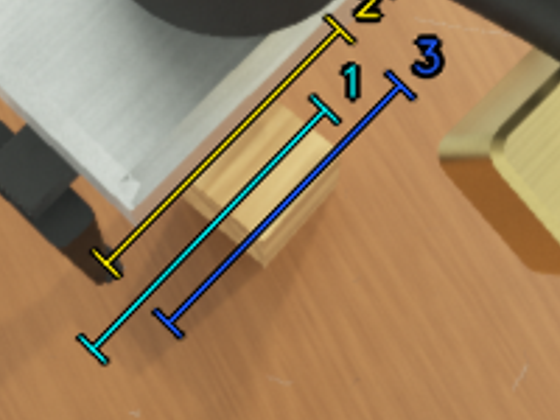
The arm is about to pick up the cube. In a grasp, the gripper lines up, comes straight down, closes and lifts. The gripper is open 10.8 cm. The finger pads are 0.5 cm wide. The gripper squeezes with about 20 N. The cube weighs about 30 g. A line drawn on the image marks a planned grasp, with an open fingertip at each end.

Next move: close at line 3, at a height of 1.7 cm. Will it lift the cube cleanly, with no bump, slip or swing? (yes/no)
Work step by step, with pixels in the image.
Open fingertips: (168, 323) and (400, 85)
Way in: clear.
The fingers overlap it by 2.0 cm from their tips.
Width at the pads: 3.6 cm
Once gripped, the pads press on it head-on.
Weight: about 30 g
Center of mass: (258, 175), 1.2 cm horizontally from the middle of where it's gripped
The pads can hold that.
Answer: yes
